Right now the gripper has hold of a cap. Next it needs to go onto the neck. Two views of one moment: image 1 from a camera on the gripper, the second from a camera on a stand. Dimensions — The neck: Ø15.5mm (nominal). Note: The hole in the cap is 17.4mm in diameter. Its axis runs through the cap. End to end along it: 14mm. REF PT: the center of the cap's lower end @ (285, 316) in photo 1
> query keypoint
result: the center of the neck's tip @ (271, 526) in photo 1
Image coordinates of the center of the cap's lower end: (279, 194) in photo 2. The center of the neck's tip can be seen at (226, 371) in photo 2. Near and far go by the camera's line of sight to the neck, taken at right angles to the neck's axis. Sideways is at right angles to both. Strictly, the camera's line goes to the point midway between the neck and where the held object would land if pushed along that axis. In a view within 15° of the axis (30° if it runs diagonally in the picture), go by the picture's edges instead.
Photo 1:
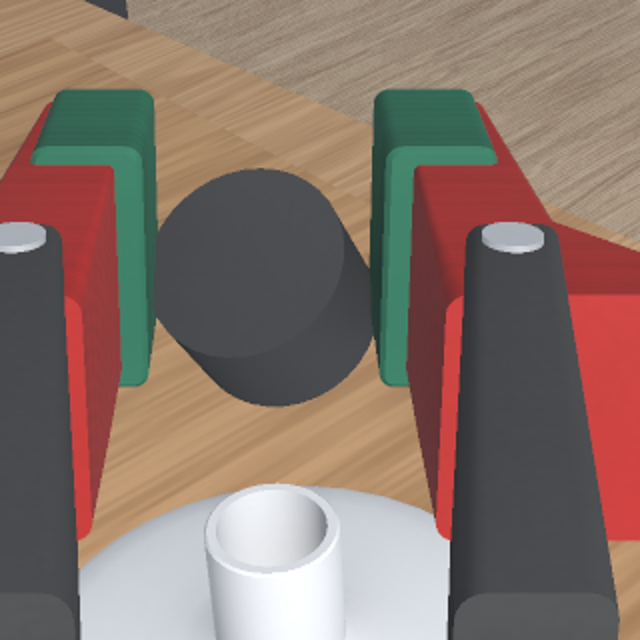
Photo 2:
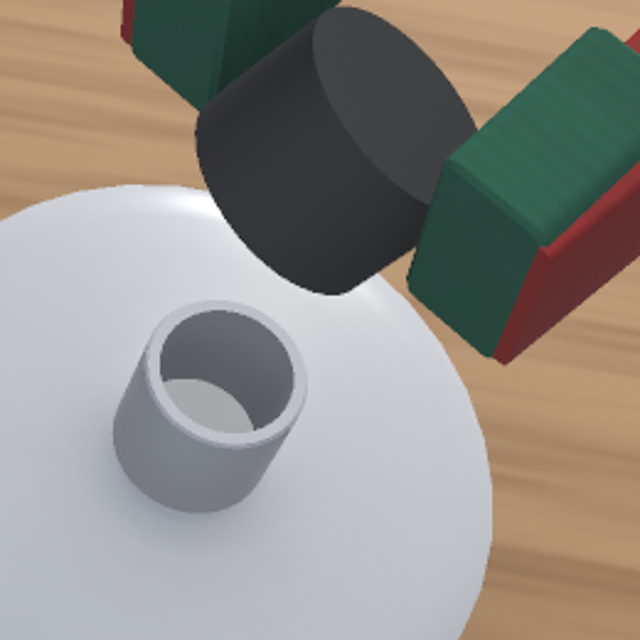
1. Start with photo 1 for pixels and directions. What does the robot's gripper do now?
Tilt the cap's back end 15° right and 31° to the far side, pivoting on its lower end. Shift the cap 0.003 m left and 0.001 m to the far side. Then push it straight on.
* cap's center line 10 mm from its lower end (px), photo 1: (256, 276)
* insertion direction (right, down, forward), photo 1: [0.07, 0.87, 0.49]
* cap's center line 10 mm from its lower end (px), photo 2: (366, 132)
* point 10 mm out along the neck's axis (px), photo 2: (251, 324)
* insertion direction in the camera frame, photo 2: [-0.04, 0.51, 0.86]
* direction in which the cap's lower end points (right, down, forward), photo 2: [-0.57, 0.53, 0.62]
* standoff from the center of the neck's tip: 0.029 m
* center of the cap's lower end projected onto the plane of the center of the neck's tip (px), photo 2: (206, 341)
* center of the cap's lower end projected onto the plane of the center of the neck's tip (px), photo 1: (301, 529)
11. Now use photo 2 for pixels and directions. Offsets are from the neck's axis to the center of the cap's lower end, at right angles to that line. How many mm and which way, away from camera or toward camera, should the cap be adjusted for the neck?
2 mm toward the camera.
